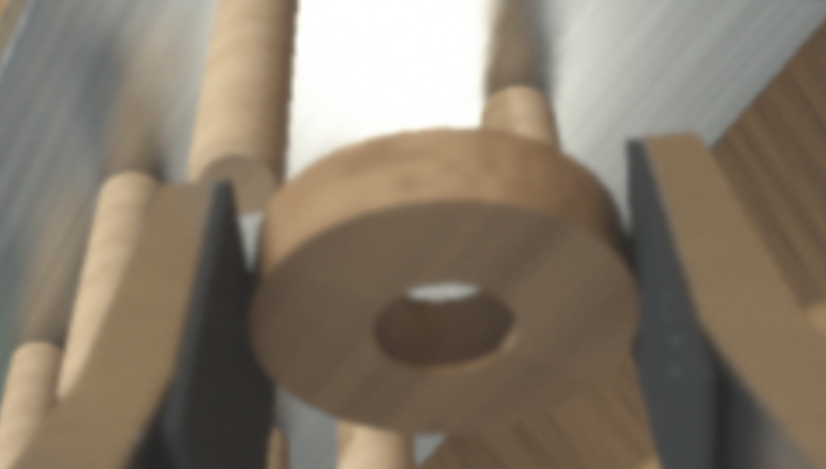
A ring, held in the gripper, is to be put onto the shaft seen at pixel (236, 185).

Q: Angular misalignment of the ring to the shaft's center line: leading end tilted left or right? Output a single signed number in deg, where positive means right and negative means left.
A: -1
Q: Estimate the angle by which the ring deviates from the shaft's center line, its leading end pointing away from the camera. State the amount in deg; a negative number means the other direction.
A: -8
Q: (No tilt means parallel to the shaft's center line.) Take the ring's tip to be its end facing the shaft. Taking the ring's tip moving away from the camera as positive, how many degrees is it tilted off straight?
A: -8°
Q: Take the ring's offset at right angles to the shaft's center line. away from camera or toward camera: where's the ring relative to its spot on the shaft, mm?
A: toward camera, 4 mm
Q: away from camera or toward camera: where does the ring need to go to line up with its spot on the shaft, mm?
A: away from camera, 4 mm
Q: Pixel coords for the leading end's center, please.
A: [440, 255]
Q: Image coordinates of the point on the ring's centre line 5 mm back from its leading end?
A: [443, 306]
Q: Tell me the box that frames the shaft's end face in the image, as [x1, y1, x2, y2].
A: [198, 154, 274, 214]
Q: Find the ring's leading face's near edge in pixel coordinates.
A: [457, 122]
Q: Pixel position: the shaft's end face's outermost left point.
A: [198, 184]
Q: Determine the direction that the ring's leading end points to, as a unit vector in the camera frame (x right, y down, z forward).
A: [-0.08, -0.74, 0.66]
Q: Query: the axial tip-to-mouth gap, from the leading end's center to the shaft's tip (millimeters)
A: 13
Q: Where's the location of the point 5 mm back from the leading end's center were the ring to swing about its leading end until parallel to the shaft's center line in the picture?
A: [444, 300]
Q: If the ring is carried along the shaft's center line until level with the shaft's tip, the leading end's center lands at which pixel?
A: [433, 152]
